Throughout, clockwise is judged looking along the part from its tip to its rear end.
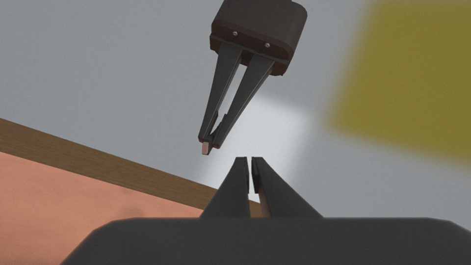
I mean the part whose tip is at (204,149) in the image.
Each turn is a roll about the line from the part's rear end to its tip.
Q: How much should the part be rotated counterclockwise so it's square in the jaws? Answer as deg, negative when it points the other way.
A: -14
